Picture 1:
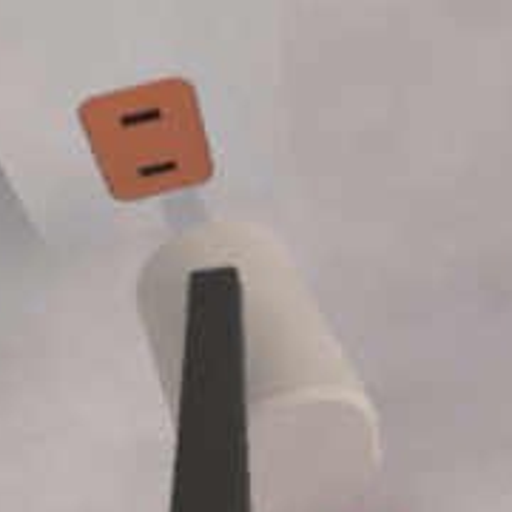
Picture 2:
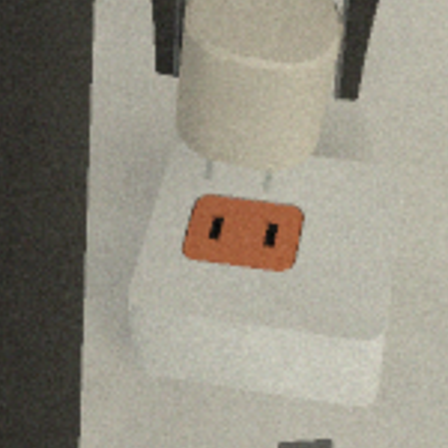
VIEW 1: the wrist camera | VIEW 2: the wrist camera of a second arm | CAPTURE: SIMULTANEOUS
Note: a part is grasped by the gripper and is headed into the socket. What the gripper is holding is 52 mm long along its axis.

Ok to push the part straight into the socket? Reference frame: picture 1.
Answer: No. Swing the part's tail end 8 degrees left and 8 degrees away from the camera, pivoting on its tip. Shift the part 4 mm left. Then slide it straight in.
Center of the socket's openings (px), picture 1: (149, 144)
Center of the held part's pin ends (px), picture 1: (186, 225)
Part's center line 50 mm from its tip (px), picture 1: (286, 463)
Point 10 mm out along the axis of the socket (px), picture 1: (155, 181)
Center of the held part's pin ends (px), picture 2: (239, 175)
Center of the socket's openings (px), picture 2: (243, 231)
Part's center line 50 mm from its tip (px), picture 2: (263, 22)
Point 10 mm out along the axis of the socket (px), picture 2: (243, 201)
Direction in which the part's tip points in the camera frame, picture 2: [-0.08, 0.62, 0.78]
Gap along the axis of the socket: 22 mm
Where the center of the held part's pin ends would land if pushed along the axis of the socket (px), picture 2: (239, 244)
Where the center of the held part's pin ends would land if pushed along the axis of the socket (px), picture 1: (171, 140)
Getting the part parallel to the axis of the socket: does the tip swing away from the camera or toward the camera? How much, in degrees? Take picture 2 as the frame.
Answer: Toward, 10 degrees
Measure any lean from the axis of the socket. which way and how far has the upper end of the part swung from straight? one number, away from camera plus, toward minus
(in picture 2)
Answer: -10°
